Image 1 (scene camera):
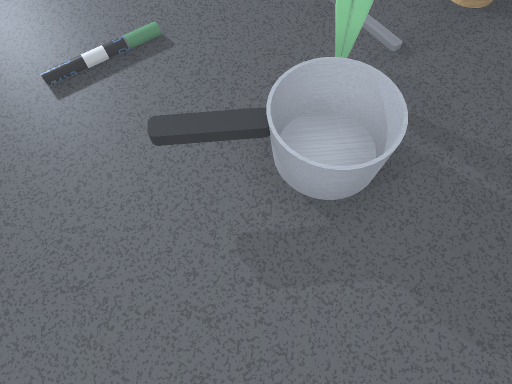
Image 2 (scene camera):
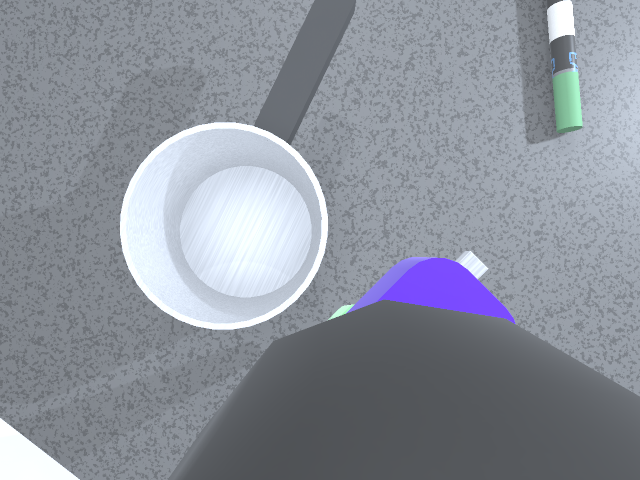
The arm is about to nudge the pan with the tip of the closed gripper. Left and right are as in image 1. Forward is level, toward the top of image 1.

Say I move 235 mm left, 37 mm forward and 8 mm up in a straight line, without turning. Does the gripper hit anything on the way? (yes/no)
no
